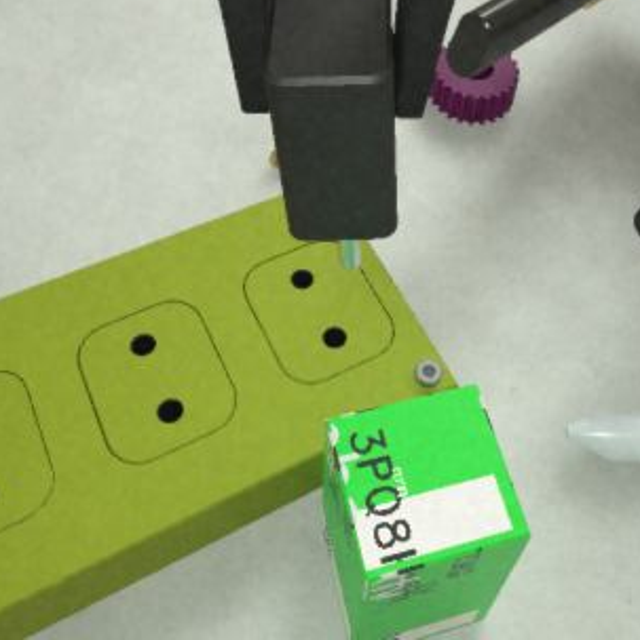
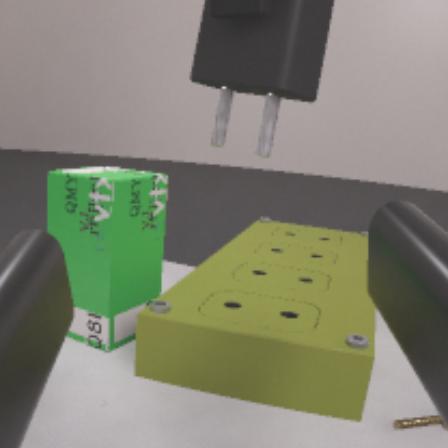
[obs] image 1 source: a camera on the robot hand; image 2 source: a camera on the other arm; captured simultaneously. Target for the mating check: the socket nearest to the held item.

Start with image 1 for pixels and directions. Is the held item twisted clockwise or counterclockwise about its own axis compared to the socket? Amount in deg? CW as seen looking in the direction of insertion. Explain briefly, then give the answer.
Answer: Across its bottom, its midline runs from (340, 226) to (360, 225)
Matched to the socket, that would run from (341, 229) to (359, 221)
So it's rolled about 28° clockwise
So: Clockwise, 28°
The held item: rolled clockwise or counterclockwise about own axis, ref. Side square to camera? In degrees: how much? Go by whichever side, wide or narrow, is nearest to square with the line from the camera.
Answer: Clockwise, 4°
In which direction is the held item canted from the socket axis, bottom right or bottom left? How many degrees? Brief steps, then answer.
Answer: Bottom at (350, 225)
50 mm back along its center line: (333, 36)
If it were straight, that would be at (361, 50)
The difference has a component of 27.7 px left
At about 6.03 px/mm, that's 27.7 / 6.03 = 4.6 mm
Its back end leans asin(4.6 / 50) = 5° that way, so its bottom points right
So: Right, 5°
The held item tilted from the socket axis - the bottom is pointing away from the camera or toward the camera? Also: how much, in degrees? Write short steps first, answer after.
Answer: If it were straight, the held item would be seen about 36° from end-on
It's seen about 39° from end-on
Its back end leans 39 - 36 = 3° away from the camera, so its bottom points toward the camera
So: Toward, 3°
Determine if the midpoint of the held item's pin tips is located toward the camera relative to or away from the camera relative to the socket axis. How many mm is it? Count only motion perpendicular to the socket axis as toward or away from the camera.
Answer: Toward, 9.8 mm
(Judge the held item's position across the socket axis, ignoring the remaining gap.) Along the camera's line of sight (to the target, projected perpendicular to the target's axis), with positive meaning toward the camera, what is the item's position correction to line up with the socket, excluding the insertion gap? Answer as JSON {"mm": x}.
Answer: {"mm": -9.8}
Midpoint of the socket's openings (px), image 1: (318, 307)
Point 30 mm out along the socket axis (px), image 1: (319, 240)
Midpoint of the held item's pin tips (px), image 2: (238, 151)
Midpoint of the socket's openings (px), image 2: (260, 309)
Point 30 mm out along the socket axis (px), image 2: (270, 218)
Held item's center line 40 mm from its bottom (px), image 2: (262, 25)
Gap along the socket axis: 49.9 mm
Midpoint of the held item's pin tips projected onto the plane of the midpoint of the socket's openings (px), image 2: (225, 305)
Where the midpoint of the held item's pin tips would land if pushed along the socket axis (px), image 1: (342, 342)
